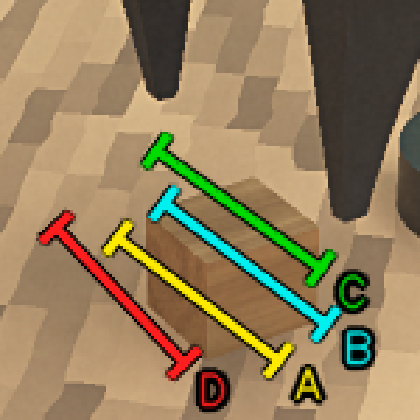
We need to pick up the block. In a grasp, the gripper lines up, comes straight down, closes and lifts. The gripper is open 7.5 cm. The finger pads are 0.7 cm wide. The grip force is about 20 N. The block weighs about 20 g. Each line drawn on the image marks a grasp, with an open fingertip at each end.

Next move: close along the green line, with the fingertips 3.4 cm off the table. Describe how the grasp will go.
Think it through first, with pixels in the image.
Open fingertips: (156, 150) and (320, 268)
Way in: clear.
Between the pads: nothing. They close 0.4 cm short of it.
Answer: The fingers miss it, and close on air.
